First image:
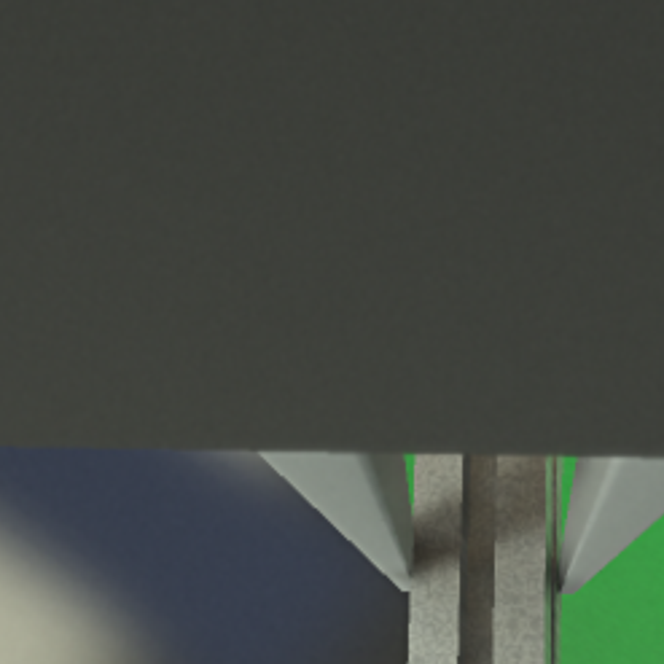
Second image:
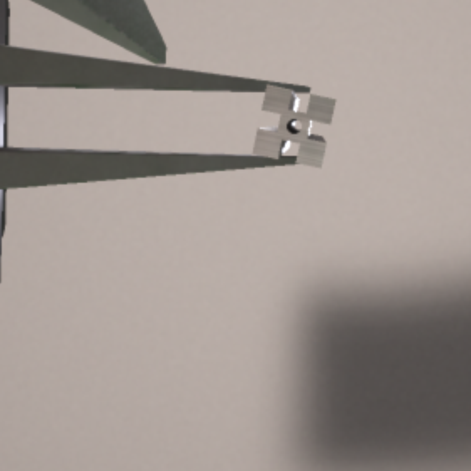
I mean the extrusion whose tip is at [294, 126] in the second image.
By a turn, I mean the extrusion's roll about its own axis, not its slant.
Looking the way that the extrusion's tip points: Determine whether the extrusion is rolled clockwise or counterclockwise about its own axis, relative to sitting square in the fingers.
counterclockwise

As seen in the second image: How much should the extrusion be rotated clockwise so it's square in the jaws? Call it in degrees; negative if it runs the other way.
-11

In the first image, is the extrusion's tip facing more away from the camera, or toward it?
away

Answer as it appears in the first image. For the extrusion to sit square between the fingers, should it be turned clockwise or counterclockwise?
clockwise

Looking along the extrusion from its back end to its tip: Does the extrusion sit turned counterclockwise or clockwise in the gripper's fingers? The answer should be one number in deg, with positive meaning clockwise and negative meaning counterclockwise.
-11
